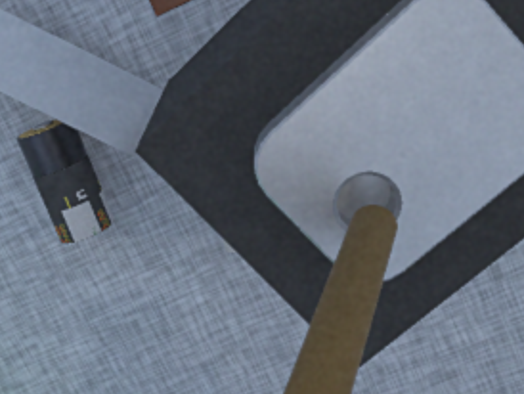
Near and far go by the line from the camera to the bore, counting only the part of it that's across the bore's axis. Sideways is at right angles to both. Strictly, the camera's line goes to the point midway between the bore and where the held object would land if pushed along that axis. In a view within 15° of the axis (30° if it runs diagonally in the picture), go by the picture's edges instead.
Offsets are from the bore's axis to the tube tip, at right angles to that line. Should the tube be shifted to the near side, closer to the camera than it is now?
Yes
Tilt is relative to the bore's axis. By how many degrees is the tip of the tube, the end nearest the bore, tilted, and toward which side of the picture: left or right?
18° to the right
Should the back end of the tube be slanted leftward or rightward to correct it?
It should be slanted rightward.
